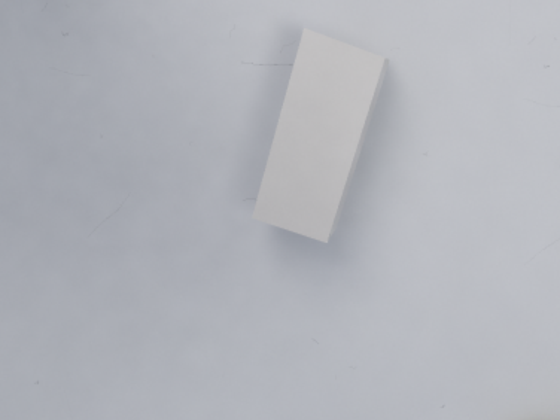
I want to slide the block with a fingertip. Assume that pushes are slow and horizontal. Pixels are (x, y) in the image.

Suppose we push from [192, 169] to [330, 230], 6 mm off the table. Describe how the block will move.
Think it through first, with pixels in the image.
In the image, it goes mostly right.
The center of mass is at [321, 137].
The push's line passes below the center of mass.
Pushing right, below the center of mass, turns it counterclockwise.
Answer: It slides, and turns counterclockwise by about 40° (seen from above).
